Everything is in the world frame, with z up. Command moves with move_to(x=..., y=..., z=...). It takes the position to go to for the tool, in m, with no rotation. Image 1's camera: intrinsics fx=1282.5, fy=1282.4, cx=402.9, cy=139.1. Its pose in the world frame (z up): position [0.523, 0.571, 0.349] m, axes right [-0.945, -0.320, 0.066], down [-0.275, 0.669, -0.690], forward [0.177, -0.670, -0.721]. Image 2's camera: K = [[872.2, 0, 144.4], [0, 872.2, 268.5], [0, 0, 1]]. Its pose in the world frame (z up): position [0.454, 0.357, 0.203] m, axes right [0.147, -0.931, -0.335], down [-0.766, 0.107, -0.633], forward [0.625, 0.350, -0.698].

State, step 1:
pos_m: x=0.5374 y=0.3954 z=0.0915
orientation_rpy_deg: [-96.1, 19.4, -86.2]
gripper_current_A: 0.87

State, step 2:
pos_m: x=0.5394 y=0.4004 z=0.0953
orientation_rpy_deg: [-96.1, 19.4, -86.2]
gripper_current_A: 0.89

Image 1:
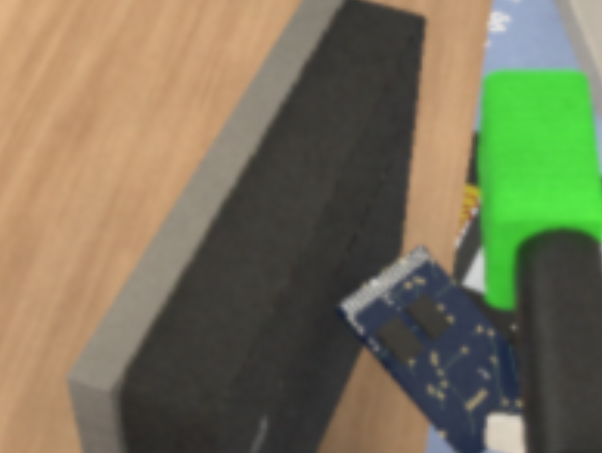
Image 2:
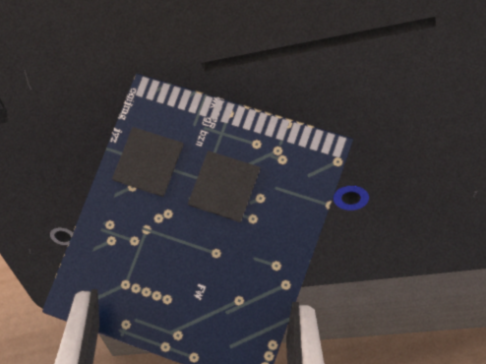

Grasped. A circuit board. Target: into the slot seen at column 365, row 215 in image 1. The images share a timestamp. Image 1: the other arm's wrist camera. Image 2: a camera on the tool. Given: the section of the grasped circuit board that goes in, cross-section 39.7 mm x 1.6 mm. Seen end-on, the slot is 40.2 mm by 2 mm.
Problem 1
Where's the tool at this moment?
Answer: x=0.5394 y=0.4004 z=0.0953
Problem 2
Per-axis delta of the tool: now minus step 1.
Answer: x=0.0020 y=0.0050 z=0.0038
